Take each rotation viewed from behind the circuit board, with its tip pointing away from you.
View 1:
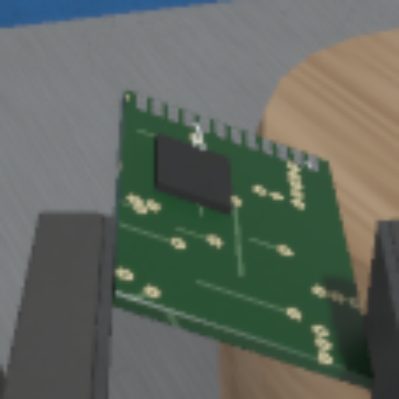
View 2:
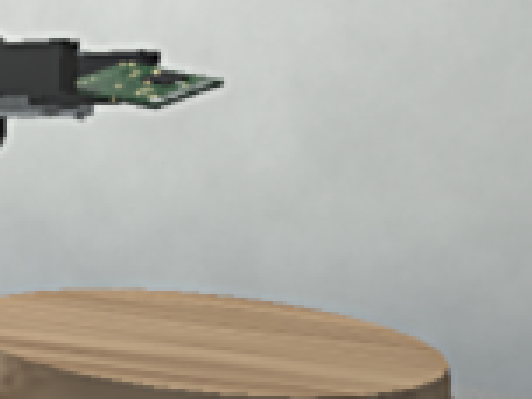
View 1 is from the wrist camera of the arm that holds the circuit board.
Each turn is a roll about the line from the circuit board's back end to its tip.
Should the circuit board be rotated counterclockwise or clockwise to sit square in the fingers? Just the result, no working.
Counterclockwise
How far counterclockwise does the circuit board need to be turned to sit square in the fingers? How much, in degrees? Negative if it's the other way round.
19
